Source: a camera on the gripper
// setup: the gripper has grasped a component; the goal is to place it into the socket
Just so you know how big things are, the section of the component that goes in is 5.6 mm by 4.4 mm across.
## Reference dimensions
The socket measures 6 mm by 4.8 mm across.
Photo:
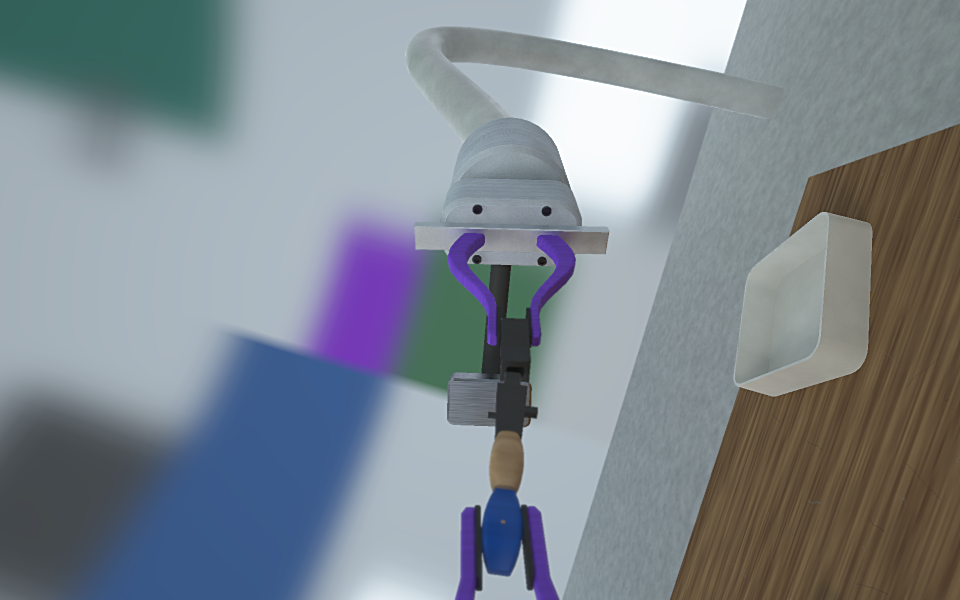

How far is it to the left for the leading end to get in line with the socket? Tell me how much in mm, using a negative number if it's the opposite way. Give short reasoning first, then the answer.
Leading end at [512, 375], socket at [515, 371]
Gap along the axis ≈ 3.0 mm
Pushed straight in, it lands at [512, 369]
Its miss has a component of 2.8 px to the left
Scale that way ≈ 3.02 px/mm
Offset = 2.8 / 3.02 = 0.9 mm
Final answer: -0.9

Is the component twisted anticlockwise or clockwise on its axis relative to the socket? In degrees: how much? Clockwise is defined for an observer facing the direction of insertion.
Clockwise, 3°

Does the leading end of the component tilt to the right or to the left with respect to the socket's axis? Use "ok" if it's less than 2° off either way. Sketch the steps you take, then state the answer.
Leading end at [512, 375]
50 mm back along its center line: [502, 517]
If it were straight, that would be at [516, 514]
The difference has a component of 13.8 px to the left
At about 4.11 px/mm, that's 13.8 / 4.11 = 3.4 mm
Its rear end leans asin(3.4 / 50) = 4° that way, so its leading end points to the right
Final answer: Right

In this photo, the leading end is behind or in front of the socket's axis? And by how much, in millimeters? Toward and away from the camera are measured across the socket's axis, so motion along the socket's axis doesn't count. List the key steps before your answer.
Leading end at [512, 375], socket at [515, 371]
Gap along the axis ≈ 3.0 mm
Pushed straight in, it lands at [512, 369]
Its miss has a component of 2.1 px toward the viewer
Scale that way ≈ 2.3 px/mm
Offset = 2.1 / 2.3 = 0.9 mm
Final answer: In front, 0.9 mm

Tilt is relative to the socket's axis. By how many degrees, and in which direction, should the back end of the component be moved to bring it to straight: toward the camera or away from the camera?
2°, toward the camera

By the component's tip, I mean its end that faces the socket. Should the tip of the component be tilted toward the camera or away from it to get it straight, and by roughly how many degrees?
Away from the camera, 2°

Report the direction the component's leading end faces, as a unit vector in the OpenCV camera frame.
[0.10, -0.57, 0.82]

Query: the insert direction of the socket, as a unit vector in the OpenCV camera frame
[0.04, -0.54, 0.84]

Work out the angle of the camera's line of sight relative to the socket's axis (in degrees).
41°

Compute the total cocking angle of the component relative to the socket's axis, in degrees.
4°
